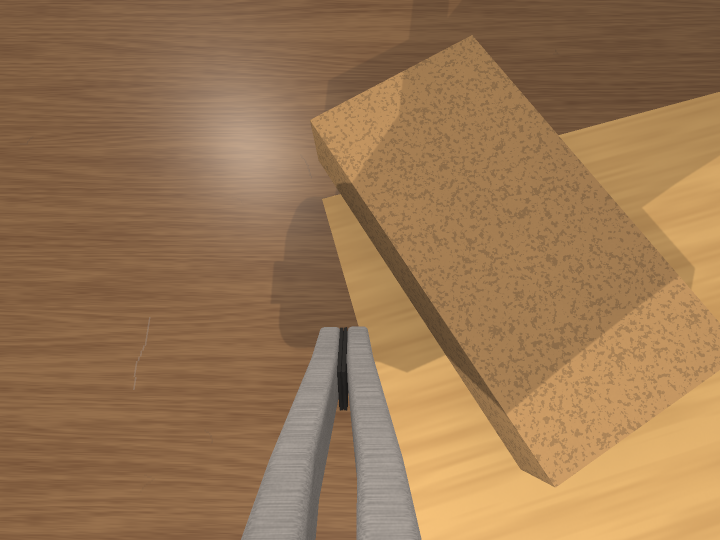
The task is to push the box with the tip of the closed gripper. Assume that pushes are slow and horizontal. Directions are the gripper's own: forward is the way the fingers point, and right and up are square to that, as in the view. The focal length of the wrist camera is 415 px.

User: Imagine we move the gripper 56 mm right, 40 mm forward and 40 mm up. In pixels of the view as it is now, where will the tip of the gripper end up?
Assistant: [459, 224]

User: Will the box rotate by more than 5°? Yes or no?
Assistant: Yes

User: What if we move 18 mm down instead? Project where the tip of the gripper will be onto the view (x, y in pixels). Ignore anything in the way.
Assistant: [347, 377]

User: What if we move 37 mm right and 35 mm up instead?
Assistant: [432, 276]

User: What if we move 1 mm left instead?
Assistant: [342, 345]

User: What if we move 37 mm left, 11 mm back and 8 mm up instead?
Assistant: [254, 350]
